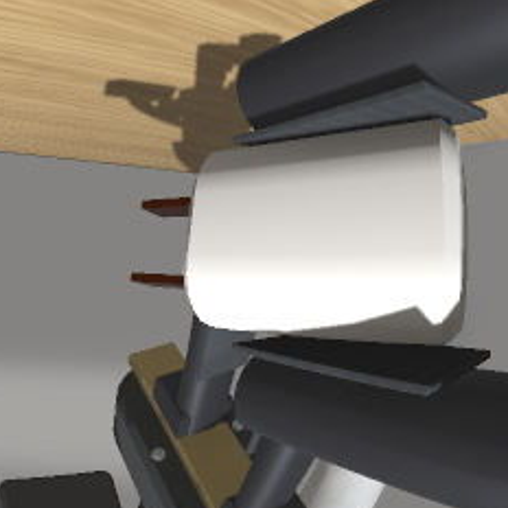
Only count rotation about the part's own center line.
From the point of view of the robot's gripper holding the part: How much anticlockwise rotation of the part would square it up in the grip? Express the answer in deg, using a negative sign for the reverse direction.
12
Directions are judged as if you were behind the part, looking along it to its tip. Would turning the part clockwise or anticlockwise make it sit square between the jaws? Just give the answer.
Anticlockwise
